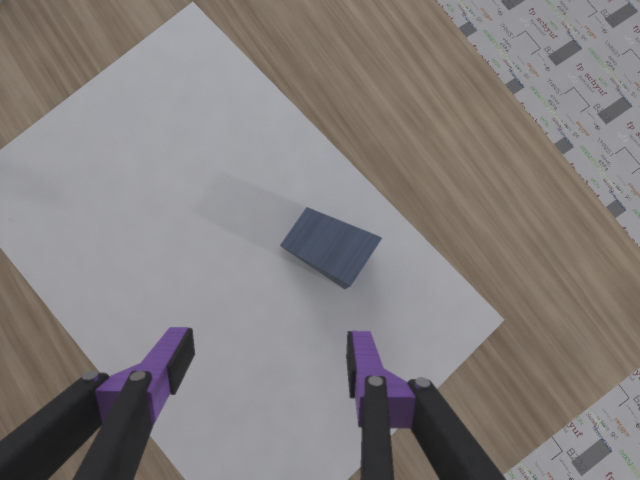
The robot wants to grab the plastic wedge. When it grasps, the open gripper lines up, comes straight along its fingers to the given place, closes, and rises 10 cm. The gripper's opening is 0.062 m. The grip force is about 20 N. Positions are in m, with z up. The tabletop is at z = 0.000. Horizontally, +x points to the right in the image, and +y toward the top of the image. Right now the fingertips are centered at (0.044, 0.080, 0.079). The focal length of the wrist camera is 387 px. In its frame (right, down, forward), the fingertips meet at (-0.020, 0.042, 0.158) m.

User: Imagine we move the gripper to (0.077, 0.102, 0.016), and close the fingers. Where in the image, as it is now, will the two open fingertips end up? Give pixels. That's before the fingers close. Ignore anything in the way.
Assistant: (288, 291) and (395, 294)

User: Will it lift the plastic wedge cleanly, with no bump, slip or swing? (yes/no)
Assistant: no

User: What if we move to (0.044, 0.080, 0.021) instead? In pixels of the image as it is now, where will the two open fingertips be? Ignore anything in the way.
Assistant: (227, 331) and (339, 333)

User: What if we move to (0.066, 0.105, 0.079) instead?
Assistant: (251, 277) and (399, 281)

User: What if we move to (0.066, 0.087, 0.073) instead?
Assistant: (252, 321) and (398, 324)
